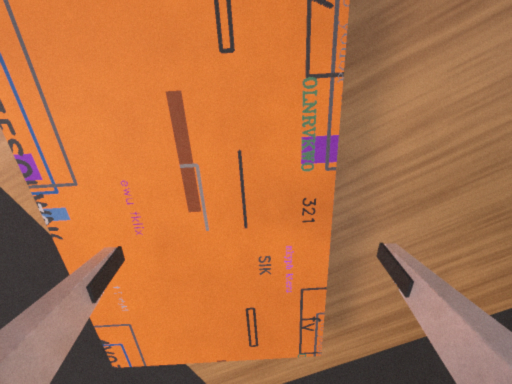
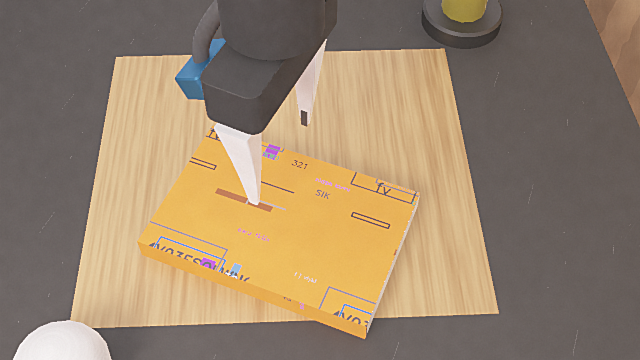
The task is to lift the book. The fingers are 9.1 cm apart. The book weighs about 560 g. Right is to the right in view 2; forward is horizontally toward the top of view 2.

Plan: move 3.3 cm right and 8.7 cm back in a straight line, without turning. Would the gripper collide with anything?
No
